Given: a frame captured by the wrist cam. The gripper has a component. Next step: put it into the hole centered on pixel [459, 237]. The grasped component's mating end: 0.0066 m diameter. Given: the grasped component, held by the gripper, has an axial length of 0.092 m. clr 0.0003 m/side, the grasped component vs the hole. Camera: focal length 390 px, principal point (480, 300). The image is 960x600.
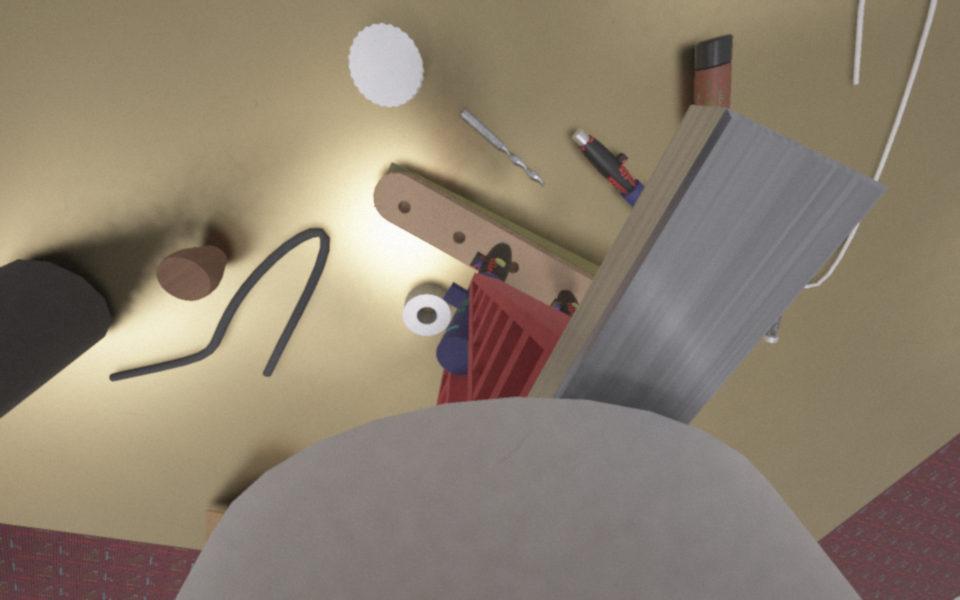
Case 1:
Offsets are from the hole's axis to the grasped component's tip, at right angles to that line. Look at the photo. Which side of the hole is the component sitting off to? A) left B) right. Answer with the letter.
B
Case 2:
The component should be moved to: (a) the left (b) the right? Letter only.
a
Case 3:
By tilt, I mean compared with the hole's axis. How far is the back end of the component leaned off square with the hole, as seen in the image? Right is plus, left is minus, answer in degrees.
-4°
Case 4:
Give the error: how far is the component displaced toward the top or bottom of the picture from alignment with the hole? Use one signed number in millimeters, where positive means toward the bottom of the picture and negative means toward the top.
-2 mm
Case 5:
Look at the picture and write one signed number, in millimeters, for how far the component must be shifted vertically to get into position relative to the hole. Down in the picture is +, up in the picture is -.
+2 mm
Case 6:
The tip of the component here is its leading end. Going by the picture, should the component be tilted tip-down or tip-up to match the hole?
tip-down
